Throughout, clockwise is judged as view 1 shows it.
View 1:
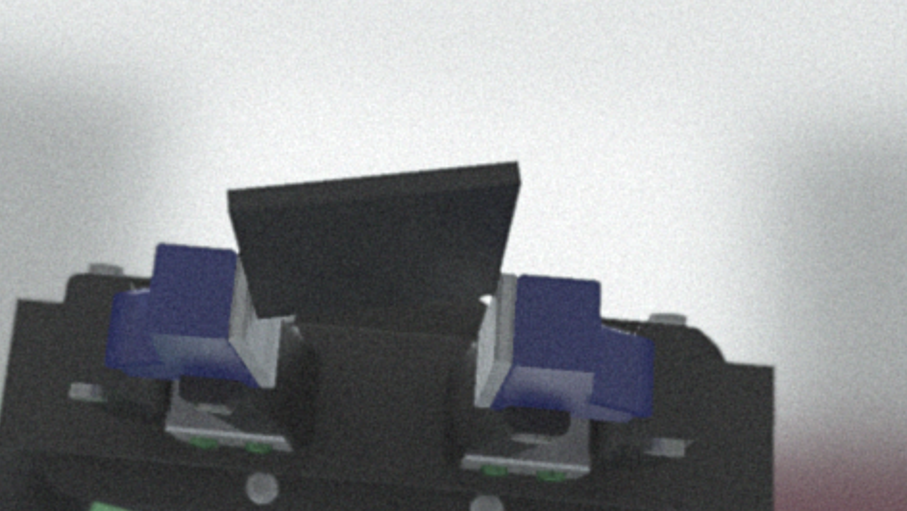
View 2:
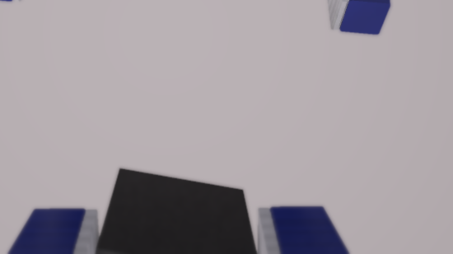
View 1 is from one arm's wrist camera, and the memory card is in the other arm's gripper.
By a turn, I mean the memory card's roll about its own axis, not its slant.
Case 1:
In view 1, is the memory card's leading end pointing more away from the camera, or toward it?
Toward

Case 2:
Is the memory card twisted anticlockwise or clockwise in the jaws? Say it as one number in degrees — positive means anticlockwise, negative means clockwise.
11
